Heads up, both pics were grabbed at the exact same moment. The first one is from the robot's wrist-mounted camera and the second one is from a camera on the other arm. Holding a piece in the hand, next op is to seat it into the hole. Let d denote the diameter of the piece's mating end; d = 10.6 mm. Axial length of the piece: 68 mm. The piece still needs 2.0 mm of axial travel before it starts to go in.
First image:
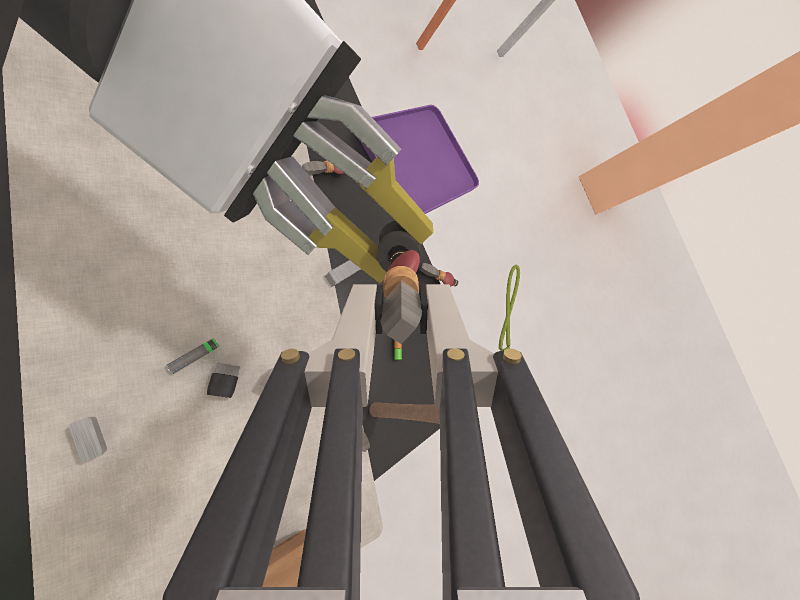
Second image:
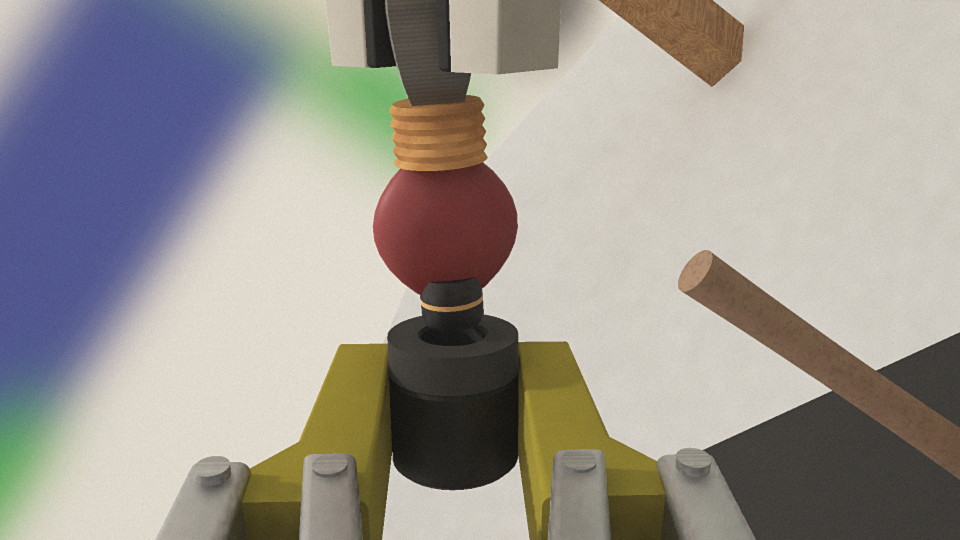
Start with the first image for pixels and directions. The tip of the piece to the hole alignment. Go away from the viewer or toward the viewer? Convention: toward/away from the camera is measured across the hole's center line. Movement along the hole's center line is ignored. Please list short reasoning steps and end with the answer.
The first image: tip at (400, 259), hole at (398, 256)
The second image: tip at (453, 319), hole at (452, 333)
Let g be the gap along the axis, d the offset away from the first image's camera, and s the offset to the right in the first image
s ≈ 1.0 mm
In the first image it looks 1.9 mm out along the axis: 0.41 g + 0.91 d - 0.01 s = 1.9
In the second image it looks 2.4 mm out along the axis: 0.94 g + 0.24 d + 0.25 s = 2.4
Solving: g = 2.0 mm, d = 1.2 mm
So: toward
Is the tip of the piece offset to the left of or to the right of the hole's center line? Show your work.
Tip at (400, 259), hole at (398, 256)
Gap along the axis ≈ 2.0 mm
Pushed straight in, it lands at (400, 258)
Its miss has a component of 2.0 px to the right
Scale that way ≈ 1.94 px/mm
Offset = 2.0 / 1.94 = 1.0 mm
So: right
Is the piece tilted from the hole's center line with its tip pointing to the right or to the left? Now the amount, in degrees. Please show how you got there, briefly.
Tip at (400, 259)
50 mm back along its center line: (401, 306)
If it were straight, that would be at (402, 315)
The difference has a component of 1.1 px to the left
At about 2.63 px/mm, that's 1.1 / 2.63 = 0.4 mm
Its rear end leans asin(0.4 / 50) = 0° that way
So: 0 deg
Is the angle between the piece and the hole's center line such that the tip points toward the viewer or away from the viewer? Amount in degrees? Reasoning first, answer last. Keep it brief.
Tip at (400, 259)
50 mm back along its center line: (401, 306)
If it were straight, that would be at (402, 315)
The difference has a component of 9.0 px toward the viewer
At about 2.19 px/mm, that's 9.0 / 2.19 = 4.1 mm
Its rear end leans asin(4.1 / 50) = 5° that way, so its tip points away from the viewer
So: away, 5 deg
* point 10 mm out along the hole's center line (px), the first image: (399, 264)
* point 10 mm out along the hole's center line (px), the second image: (451, 277)
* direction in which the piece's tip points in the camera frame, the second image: [0.06, 0.94, 0.34]
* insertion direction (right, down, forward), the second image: [0.01, 0.96, 0.27]
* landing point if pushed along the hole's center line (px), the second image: (453, 330)
